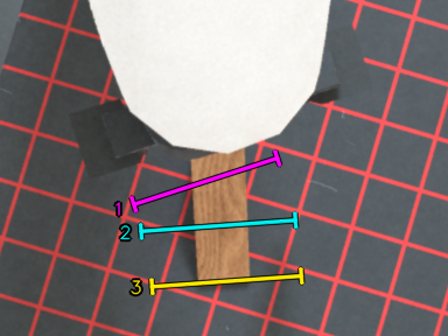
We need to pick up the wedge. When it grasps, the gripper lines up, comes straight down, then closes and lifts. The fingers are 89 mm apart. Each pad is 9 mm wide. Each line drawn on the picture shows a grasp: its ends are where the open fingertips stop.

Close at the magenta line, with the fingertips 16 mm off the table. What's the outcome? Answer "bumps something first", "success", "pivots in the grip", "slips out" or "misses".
success
